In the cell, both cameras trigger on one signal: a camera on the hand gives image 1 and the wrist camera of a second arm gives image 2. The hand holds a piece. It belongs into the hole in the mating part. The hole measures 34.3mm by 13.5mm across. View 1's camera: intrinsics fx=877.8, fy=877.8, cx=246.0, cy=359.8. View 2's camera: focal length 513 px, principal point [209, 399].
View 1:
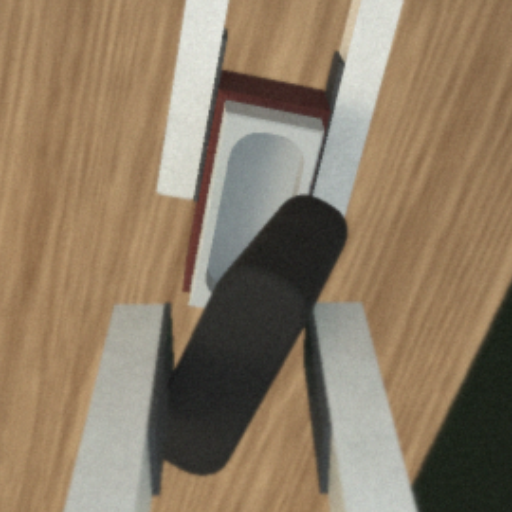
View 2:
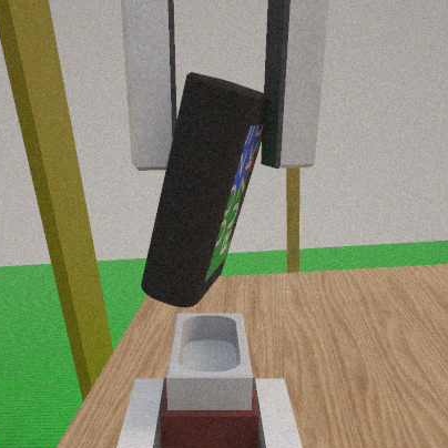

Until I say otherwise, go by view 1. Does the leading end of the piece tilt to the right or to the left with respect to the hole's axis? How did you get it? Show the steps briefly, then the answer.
Leading end at [281, 283]
30 mm back along its center line: [239, 350]
If it were straight, that would be at [291, 376]
The difference has a component of 49.5 px to the left
At about 6.88 px/mm, that's 49.5 / 6.88 = 7.2 mm
Its back end leans asin(7.2 / 30) = 14° that way, so its leading end points to the right
Answer: right
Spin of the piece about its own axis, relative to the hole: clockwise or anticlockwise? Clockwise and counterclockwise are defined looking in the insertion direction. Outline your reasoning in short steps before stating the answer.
Across its leading end, its midline runs from [253, 267] to [310, 299]
Matched to the hole, that would run from [250, 274] to [313, 292]
So it's rolled about 13° clockwise
Answer: clockwise
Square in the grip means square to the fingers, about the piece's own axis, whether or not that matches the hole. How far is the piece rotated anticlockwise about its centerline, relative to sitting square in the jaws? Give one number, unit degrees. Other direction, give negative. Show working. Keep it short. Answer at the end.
Across its leading end, its midline runs from [253, 267] to [310, 299]
Square in the fingers, that would run from [250, 281] to [314, 286]
So it's rolled about 26° clockwise
Answer: -26
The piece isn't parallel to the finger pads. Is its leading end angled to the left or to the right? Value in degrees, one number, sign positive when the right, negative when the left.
15
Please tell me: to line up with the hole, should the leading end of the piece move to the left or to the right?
left
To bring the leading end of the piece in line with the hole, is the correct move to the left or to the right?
left
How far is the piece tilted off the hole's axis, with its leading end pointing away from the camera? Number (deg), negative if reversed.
9
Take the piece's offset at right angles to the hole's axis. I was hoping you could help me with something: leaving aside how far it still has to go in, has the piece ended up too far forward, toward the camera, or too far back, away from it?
back
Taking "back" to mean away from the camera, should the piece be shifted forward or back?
forward
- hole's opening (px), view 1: [253, 224]
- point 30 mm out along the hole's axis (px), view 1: [256, 300]
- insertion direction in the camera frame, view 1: [-0.01, -0.53, 0.85]
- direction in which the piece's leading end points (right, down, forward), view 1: [0.24, -0.40, 0.89]
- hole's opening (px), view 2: [209, 340]
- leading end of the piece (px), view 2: [184, 280]
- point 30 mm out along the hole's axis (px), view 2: [209, 205]
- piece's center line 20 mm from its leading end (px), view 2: [207, 192]
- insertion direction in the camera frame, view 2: [0.00, 0.88, 0.48]
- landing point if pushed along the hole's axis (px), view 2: [185, 332]
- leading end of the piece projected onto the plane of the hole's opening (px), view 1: [278, 252]
